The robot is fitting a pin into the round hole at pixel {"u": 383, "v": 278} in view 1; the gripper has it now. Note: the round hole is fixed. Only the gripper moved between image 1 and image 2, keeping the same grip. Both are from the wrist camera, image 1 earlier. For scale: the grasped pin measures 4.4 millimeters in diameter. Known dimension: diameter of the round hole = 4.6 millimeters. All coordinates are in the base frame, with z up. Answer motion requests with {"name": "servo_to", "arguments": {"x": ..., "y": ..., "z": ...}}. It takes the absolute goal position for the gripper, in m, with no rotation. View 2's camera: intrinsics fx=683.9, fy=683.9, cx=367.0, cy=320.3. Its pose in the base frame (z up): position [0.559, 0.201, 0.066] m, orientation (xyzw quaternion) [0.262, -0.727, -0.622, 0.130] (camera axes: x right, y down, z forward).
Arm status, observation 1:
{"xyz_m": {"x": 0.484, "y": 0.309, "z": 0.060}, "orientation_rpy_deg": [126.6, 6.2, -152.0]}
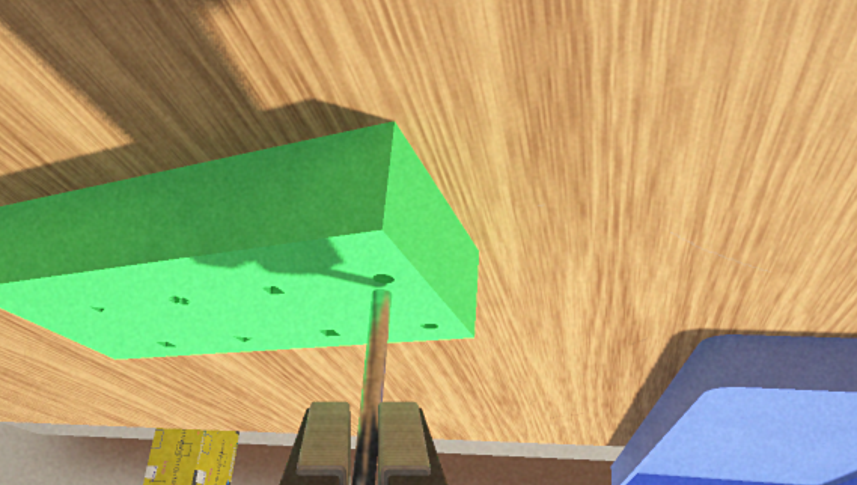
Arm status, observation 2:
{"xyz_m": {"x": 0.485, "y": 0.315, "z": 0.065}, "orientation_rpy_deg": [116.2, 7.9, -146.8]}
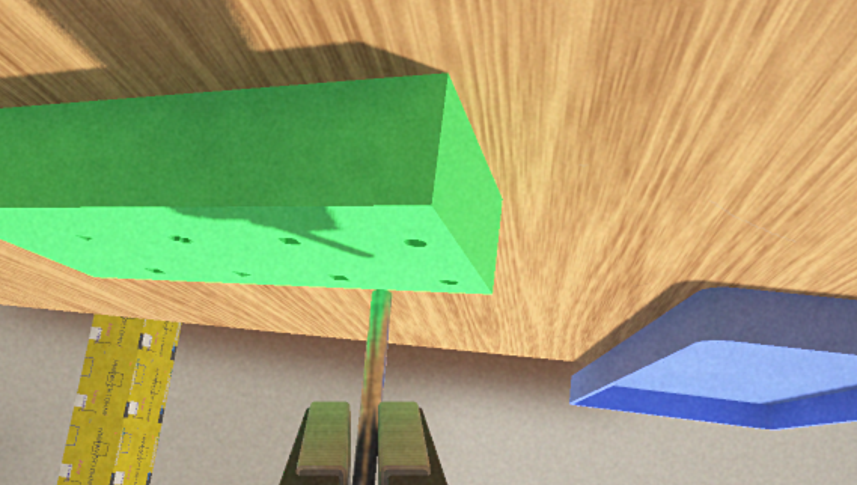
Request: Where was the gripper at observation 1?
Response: {"x": 0.484, "y": 0.309, "z": 0.060}
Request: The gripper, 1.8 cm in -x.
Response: {"name": "servo_to", "arguments": {"x": 0.467, "y": 0.315, "z": 0.065}}
